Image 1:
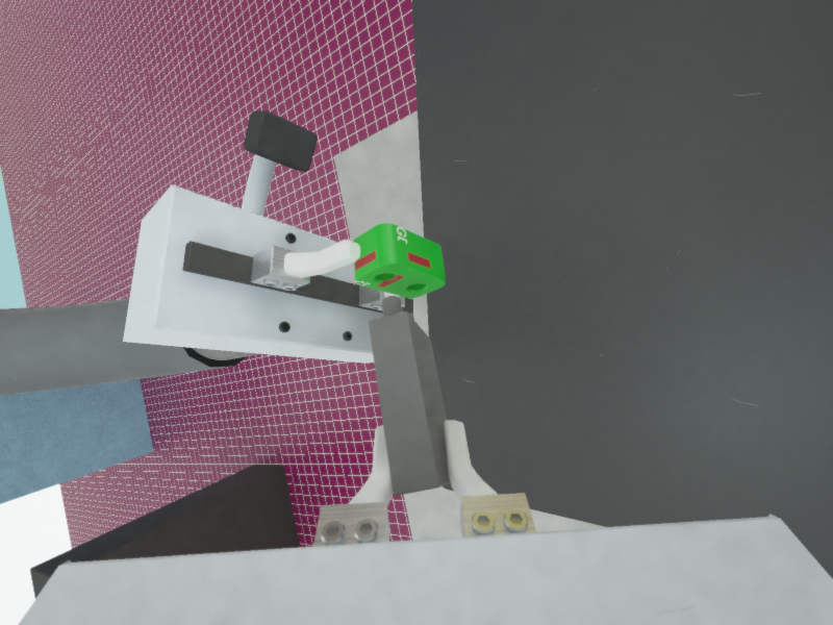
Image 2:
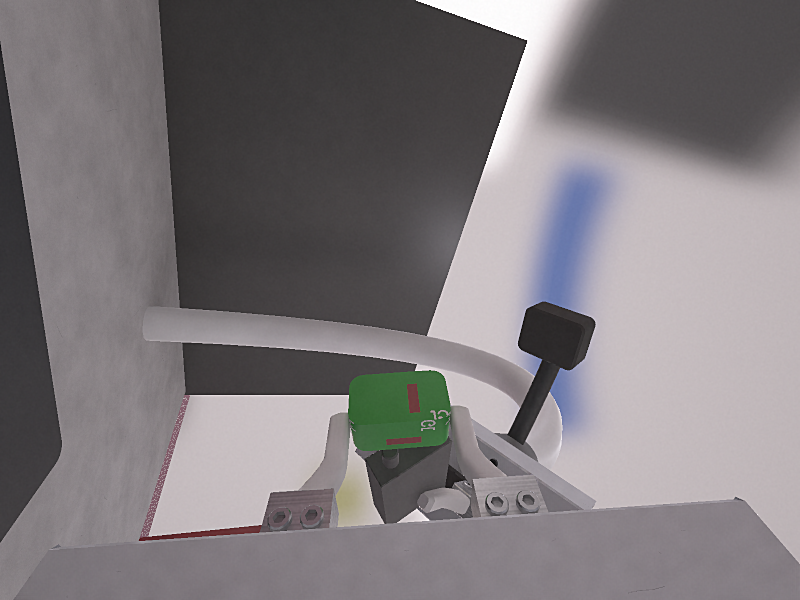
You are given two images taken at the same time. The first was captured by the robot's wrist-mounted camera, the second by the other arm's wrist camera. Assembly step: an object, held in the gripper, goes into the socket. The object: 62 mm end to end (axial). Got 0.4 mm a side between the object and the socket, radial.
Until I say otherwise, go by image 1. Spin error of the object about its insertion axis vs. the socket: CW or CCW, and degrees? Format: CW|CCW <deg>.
CW 28
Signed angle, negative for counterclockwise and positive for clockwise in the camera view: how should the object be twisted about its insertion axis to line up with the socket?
-28°
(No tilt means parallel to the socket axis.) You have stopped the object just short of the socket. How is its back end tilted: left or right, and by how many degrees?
Right, 4°
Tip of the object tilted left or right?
Left
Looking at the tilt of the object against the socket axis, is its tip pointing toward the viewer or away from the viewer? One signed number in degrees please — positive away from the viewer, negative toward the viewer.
4
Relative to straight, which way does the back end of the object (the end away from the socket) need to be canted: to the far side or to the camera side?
Far side
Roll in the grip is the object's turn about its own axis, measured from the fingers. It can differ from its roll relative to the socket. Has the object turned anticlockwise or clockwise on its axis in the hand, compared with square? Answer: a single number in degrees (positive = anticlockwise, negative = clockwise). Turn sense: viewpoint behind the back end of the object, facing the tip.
14
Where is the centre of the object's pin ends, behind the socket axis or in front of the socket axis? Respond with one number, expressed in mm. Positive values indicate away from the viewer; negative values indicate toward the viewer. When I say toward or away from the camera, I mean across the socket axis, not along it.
-2
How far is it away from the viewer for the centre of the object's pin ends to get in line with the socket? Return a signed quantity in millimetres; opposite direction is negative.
2
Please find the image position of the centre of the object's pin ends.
(398, 307)
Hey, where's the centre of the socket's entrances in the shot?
(401, 283)
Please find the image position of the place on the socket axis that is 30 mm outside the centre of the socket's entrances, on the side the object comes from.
(409, 360)
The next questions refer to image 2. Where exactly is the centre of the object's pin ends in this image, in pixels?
(408, 438)
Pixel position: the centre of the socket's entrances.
(399, 423)
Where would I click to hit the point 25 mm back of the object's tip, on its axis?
(409, 465)
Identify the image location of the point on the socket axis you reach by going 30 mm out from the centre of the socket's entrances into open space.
(401, 465)
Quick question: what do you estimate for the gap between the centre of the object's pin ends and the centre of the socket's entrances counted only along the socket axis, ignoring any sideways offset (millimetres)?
10 mm
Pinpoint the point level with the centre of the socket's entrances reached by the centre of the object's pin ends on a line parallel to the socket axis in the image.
(408, 423)
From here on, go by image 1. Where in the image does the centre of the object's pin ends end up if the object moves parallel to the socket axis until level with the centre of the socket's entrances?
(395, 281)
